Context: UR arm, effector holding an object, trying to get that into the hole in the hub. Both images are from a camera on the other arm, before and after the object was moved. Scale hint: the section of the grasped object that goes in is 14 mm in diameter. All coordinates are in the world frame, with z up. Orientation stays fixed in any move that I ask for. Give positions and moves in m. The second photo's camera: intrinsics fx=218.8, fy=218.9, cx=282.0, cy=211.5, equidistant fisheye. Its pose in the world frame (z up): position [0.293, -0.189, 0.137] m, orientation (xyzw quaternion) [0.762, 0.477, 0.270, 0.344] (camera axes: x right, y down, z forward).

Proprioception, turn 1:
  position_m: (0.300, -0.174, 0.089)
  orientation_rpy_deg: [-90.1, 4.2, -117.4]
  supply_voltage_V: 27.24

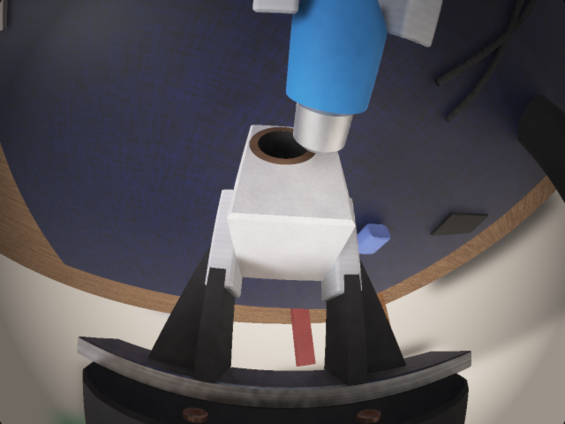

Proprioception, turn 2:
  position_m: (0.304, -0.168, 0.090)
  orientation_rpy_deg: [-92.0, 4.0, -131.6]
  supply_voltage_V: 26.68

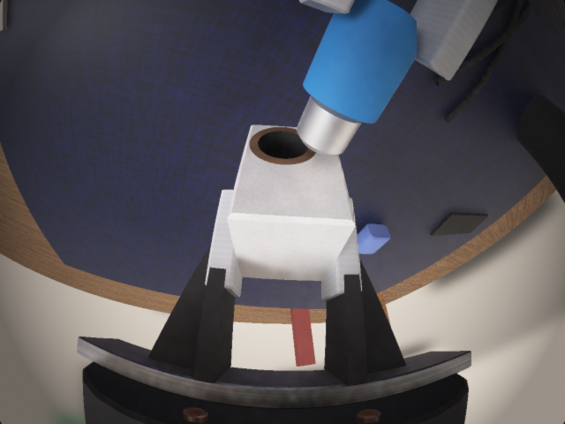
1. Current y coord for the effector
-0.168 m

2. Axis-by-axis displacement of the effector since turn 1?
(0.004, 0.006, 0.001)
